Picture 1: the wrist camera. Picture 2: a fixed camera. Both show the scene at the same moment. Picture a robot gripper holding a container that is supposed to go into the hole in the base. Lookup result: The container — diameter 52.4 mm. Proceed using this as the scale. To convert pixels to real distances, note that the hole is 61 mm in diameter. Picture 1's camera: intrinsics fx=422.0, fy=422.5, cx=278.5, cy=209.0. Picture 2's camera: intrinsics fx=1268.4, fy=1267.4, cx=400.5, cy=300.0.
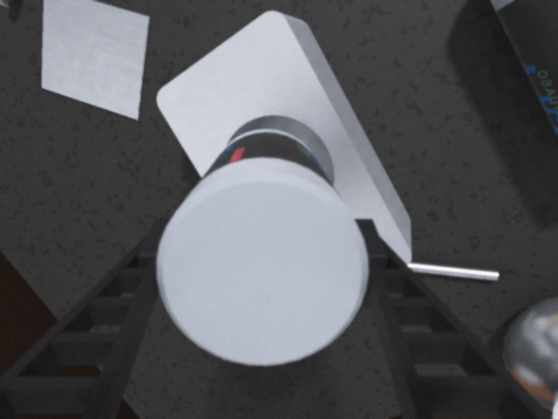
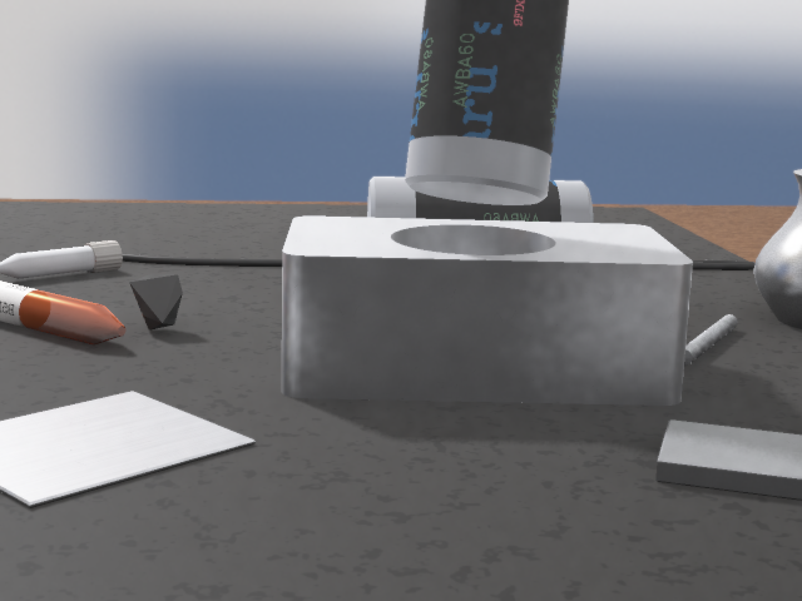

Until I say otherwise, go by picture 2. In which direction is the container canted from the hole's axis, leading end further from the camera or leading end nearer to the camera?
nearer
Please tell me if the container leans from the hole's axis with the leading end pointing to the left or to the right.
left
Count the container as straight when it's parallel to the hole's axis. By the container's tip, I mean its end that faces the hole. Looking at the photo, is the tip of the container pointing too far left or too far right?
It's pointing too far left.
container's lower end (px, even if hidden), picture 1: (266, 183)
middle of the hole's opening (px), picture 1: (275, 174)
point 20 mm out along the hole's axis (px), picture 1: (264, 185)
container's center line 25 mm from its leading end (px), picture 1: (266, 196)
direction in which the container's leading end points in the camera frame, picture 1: [-0.02, -0.28, 0.96]
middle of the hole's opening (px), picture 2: (473, 239)
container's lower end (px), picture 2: (475, 193)
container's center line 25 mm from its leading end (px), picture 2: (482, 126)
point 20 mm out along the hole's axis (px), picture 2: (475, 185)
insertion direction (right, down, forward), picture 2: [-0.03, 0.97, 0.23]
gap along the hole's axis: 16.8 mm
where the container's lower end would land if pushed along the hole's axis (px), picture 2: (473, 238)
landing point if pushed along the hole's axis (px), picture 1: (276, 174)
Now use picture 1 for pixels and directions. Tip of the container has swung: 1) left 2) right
1
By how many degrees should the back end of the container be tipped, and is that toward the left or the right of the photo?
17°, toward the left.
